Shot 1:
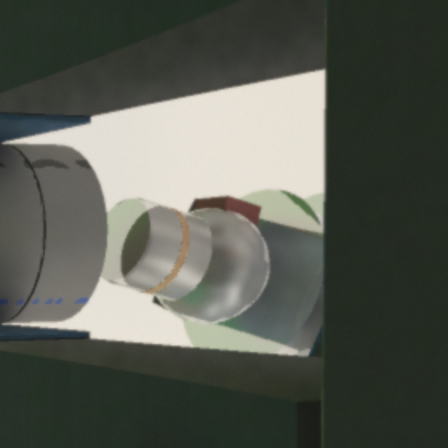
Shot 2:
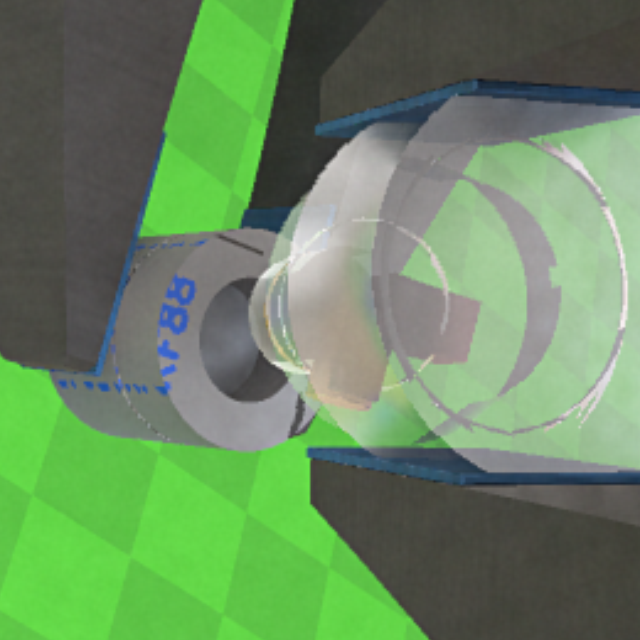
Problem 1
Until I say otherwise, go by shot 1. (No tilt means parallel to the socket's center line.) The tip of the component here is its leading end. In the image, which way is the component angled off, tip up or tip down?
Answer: Tip up
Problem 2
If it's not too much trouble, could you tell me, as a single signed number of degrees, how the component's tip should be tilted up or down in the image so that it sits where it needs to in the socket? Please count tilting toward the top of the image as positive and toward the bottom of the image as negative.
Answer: -14°
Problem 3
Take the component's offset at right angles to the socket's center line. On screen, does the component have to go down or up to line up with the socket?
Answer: Up
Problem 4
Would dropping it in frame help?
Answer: No
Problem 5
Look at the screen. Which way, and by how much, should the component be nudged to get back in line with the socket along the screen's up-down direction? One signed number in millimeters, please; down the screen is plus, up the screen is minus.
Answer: -0.7 mm
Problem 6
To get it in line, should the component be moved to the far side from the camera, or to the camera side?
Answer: To the far side from the camera, 2.4 mm.
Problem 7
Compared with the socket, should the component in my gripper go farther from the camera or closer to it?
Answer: It should go farther from the camera.
